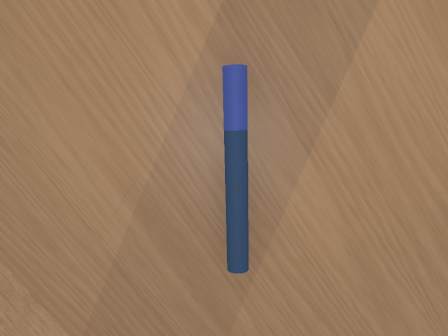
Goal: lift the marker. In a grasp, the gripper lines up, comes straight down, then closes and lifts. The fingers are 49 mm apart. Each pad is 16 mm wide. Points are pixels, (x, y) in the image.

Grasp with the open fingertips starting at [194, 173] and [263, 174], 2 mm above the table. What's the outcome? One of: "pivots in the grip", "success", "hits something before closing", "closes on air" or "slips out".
success
